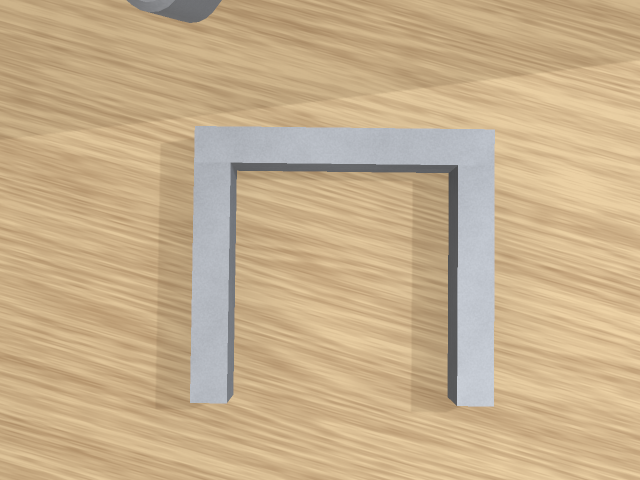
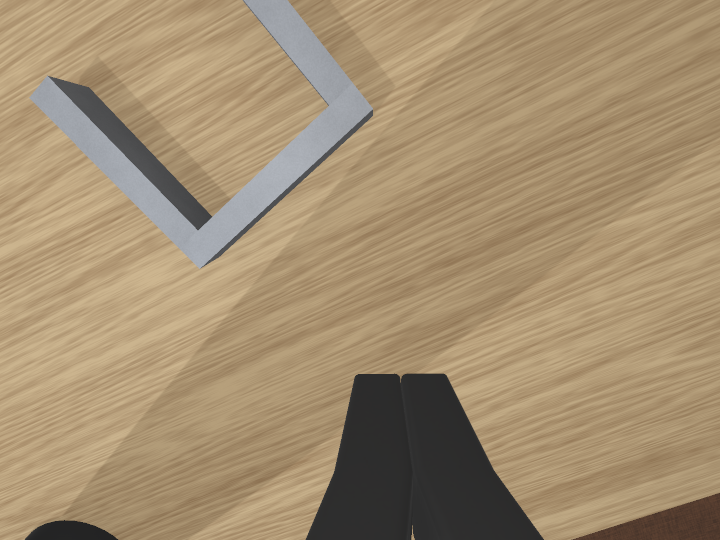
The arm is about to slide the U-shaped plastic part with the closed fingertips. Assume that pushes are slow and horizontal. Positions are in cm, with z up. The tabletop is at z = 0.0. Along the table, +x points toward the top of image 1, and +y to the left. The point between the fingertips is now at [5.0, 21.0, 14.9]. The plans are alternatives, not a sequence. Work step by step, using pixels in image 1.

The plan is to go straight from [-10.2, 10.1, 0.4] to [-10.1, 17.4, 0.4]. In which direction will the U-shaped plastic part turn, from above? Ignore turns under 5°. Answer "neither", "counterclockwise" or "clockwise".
Center of mass: [342, 231]
Path: [563, 357] to [389, 355]
Looking along the push, its line passes 5.2 cm left of the center of mass.
Pushing on the left turns it clockwise.
Answer: clockwise

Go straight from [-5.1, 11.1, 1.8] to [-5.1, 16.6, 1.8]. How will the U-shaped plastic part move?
Center of mass: [342, 231]
Path: [548, 236] to [411, 234]
Looking along the push, its line passes 0.1 cm left of the center of mass.
That leaves almost no lever to turn it.
Answer: It slides along with almost no turn.
